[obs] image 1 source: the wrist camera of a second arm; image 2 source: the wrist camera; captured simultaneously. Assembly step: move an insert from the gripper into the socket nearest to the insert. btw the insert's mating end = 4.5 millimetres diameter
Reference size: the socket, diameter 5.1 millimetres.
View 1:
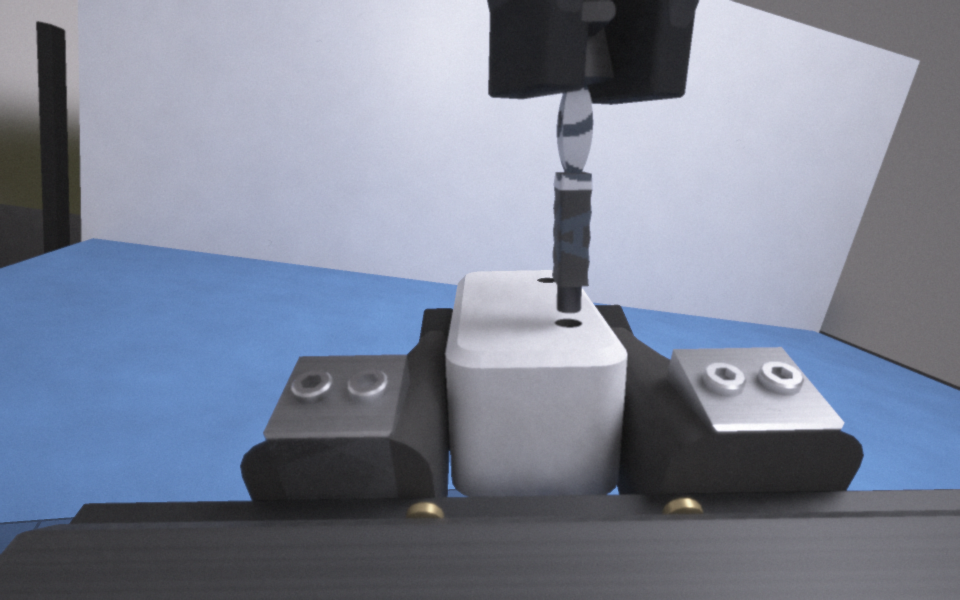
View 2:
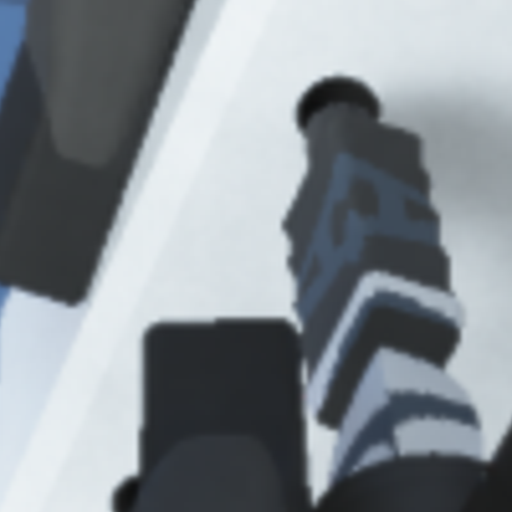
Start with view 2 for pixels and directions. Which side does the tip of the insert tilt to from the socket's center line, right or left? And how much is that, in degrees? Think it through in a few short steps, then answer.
Tip at x=341, y=135
30 mm back along its center line: x=400, y=444
If it were straight, that would be at x=399, y=445
The difference has a component of 1.7 px right
At about 20.83 px/mm, that's 1.7 / 20.83 = 0.1 mm
Its rear end leans asin(0.1 / 30) = 0° that way
So: 0 deg
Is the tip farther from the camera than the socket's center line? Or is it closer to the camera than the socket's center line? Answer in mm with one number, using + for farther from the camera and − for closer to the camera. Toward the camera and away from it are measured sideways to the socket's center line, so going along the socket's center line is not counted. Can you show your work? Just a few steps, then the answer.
View 2: tip at x=341, y=135, socket at x=337, y=113
View 1: tip at x=568, y=309, socket at x=568, y=323
Let g be the gap along the axis, d the offset away from view 2's camera, and s the offset to the right in view 2
s ≈ 0.0 mm
In view 2 it looks 1.3 mm out along the axis: 0.5 g + 0.87 d = 1.3
In view 1 it looks 2.4 mm out along the axis: 0.94 g + 0.25 d - 0.23 s = 2.4
Solving: g = 2.5 mm, d = 0.0 mm
So: 0.0
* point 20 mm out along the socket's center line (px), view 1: x=571, y=214
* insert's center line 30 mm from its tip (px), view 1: x=573, y=137
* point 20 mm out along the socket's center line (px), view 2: x=372, y=300
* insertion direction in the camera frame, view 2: [-0.03, -0.54, 0.84]
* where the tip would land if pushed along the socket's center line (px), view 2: x=337, y=113
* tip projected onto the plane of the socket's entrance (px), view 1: x=568, y=323
